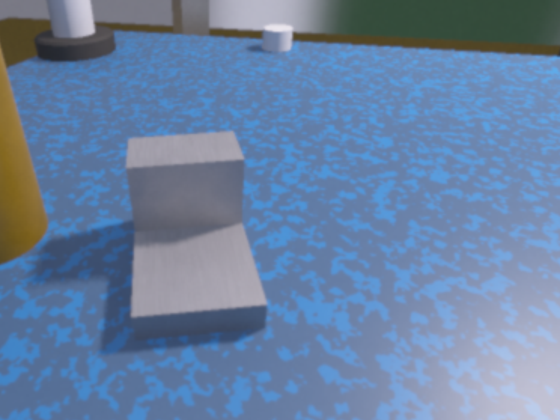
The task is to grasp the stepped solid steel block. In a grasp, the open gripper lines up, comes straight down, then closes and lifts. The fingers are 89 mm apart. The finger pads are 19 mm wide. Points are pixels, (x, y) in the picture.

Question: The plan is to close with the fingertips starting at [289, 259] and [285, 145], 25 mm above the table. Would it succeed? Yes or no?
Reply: No
